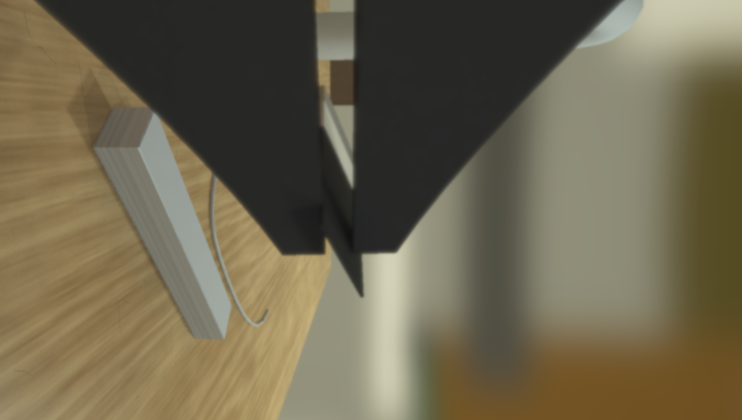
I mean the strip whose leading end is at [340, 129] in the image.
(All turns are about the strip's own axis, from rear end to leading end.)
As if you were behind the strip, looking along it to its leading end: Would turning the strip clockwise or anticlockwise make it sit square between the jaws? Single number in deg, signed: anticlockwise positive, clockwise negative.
-17

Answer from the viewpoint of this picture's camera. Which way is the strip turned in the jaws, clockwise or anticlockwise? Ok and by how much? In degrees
17 deg anticlockwise
